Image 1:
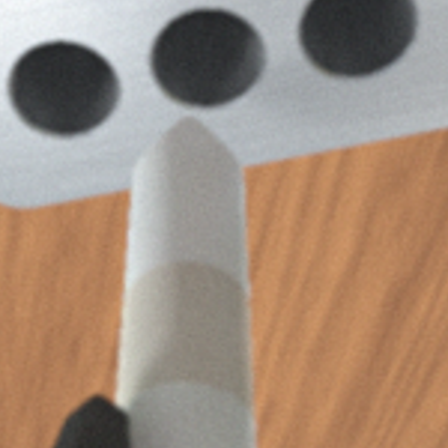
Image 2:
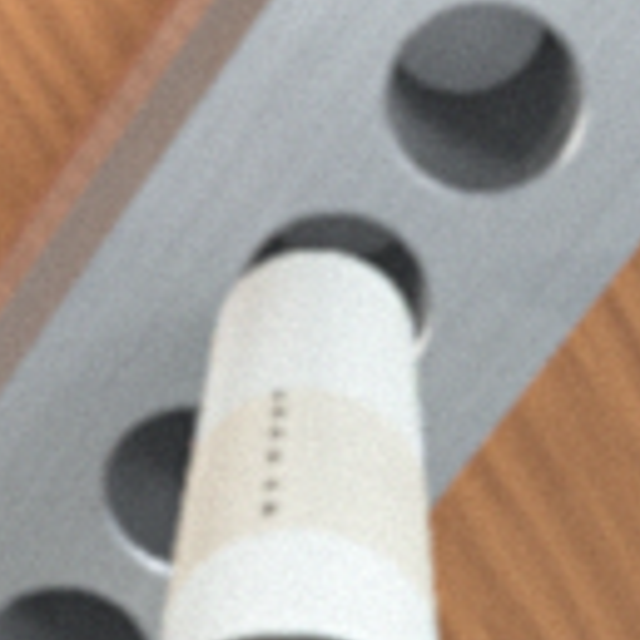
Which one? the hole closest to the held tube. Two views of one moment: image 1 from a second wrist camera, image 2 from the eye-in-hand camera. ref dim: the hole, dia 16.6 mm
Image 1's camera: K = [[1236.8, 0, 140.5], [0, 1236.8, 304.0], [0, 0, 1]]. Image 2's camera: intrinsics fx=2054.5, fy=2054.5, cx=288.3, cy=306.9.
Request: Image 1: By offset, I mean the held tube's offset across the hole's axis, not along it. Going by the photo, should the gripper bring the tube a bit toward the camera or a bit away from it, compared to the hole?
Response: A bit toward the camera, 5 mm.
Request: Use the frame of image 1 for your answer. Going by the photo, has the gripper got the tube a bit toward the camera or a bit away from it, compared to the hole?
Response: A bit away from the camera, 5 mm.
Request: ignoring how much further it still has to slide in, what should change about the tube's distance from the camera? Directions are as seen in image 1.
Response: make it closer
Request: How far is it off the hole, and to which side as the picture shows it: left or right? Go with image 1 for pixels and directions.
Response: 3 mm to the left
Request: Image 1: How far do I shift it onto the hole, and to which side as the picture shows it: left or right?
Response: 3 mm to the right
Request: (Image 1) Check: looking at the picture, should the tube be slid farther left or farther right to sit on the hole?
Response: Farther right
